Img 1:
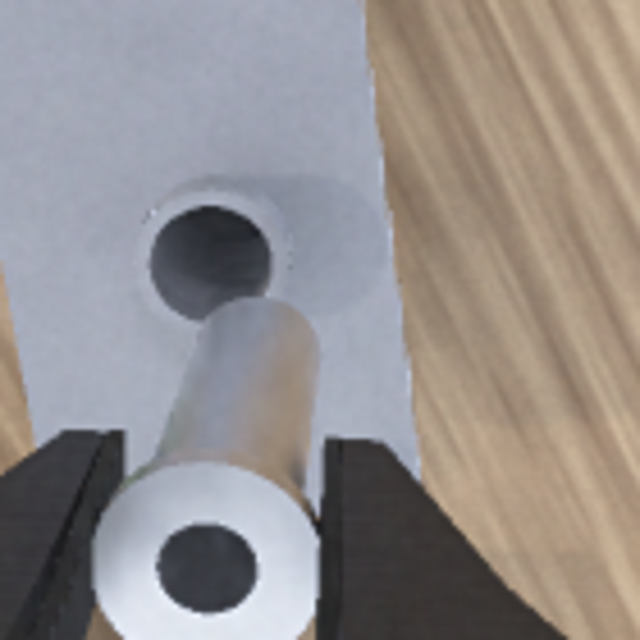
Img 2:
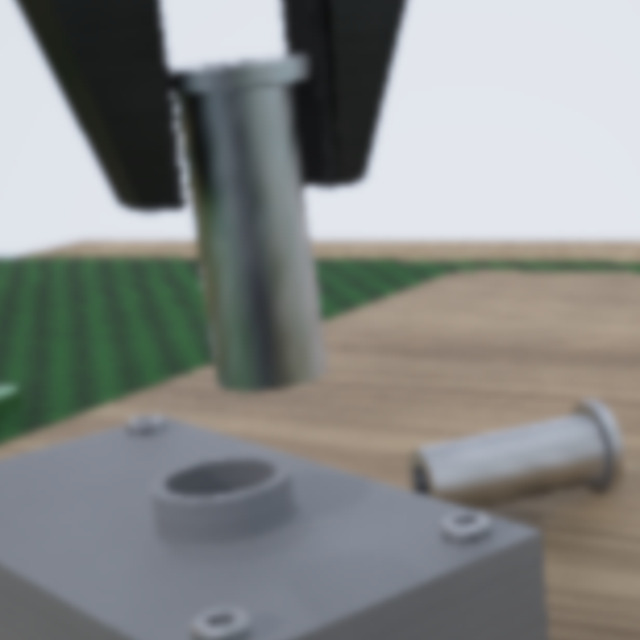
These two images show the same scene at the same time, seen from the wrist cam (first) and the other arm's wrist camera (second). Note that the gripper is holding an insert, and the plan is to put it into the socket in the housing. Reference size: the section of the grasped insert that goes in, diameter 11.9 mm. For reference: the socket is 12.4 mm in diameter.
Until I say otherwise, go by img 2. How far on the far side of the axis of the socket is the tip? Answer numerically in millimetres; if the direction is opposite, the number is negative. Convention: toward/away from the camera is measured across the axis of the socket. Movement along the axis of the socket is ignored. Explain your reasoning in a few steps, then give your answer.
Img 2: tip at (272, 374), socket at (220, 477)
Img 1: tip at (257, 356), socket at (211, 265)
Let g be the gap along the axis, d the offset away from img 2's camera, and s the offset to the right in img 2
s ≈ 6.9 mm
In img 2 it looks 10.1 mm out along the axis: 0.95 g + 0.3 d - 0.01 s = 10.1
In img 1 it looks 6.8 mm out along the axis: 0.36 g - 0.93 d + 0.12 s = 6.8
Solving: g = 11.3 mm, d = -2.0 mm
Answer: -2.0
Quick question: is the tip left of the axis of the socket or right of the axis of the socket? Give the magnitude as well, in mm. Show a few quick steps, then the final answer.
Tip at (272, 374), socket at (220, 477)
Gap along the axis ≈ 11.3 mm
Pushed straight in, it lands at (283, 474)
Its miss has a component of 63.2 px right
Scale that way ≈ 9.21 px/mm
Offset = 63.2 / 9.21 = 6.9 mm
Answer: right, 6.9 mm
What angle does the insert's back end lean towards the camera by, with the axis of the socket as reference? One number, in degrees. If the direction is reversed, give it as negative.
2
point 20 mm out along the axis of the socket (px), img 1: (186, 346)
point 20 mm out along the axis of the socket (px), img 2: (198, 299)
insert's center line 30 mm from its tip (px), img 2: (234, 93)
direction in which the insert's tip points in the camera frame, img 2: [0.09, 0.96, 0.27]
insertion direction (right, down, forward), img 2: [0.08, 0.97, 0.23]
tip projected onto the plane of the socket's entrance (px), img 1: (265, 309)
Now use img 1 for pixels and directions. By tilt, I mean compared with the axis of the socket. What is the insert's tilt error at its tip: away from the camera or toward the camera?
The tip is off by 2° toward the camera.
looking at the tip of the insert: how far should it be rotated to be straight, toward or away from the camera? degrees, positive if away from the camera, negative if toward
+2°
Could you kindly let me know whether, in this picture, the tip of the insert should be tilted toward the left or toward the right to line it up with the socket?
The tip should be tilted toward the left.
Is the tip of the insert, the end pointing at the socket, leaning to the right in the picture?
Yes
